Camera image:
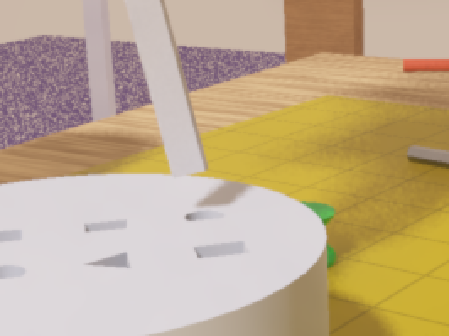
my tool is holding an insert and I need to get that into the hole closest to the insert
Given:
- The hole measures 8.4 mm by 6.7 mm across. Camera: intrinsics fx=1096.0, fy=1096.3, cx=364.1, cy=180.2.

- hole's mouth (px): [204, 215]
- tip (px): [190, 171]
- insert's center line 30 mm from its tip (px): [153, 33]
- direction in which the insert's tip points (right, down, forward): [0.20, 0.92, 0.33]
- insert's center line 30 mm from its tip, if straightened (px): [181, 28]
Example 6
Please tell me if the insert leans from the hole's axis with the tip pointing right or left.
right
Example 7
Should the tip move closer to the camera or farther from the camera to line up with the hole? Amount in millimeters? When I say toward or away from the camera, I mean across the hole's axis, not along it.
closer, 1.5 mm
